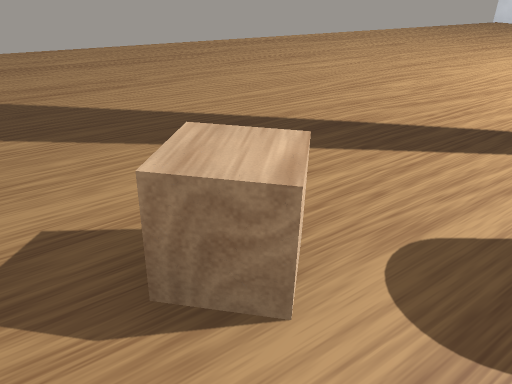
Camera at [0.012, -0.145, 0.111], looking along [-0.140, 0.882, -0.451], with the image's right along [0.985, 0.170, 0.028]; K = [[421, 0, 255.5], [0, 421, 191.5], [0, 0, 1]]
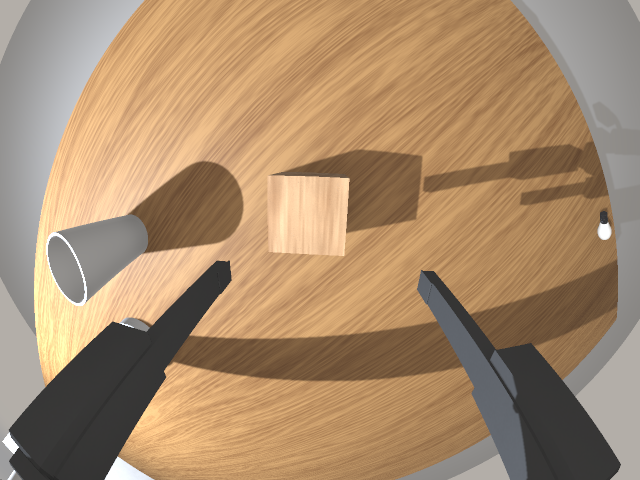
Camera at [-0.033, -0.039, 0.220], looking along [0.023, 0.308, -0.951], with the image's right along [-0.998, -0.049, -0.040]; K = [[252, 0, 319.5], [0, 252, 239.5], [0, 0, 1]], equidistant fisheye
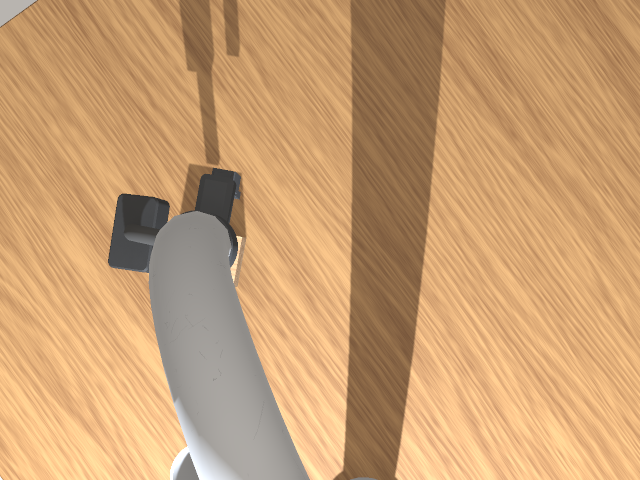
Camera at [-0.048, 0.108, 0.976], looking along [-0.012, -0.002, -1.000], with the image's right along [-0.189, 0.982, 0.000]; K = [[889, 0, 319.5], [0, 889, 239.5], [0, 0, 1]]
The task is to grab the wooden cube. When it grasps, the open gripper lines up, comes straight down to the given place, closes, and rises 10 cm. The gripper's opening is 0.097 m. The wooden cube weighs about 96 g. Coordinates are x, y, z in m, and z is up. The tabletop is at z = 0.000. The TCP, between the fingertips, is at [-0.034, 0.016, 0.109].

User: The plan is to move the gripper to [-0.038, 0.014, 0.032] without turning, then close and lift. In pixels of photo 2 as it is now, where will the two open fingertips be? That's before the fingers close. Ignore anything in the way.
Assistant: [271, 227] and [393, 233]

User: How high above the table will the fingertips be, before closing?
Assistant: 0.032 m

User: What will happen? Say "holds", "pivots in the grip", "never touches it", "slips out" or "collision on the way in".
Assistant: holds
